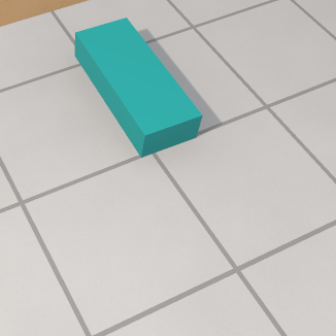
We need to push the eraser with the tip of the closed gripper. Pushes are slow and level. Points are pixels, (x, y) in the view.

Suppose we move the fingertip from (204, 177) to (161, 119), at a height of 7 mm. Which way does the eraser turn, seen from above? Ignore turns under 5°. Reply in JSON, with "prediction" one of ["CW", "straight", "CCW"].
{"prediction": "straight"}
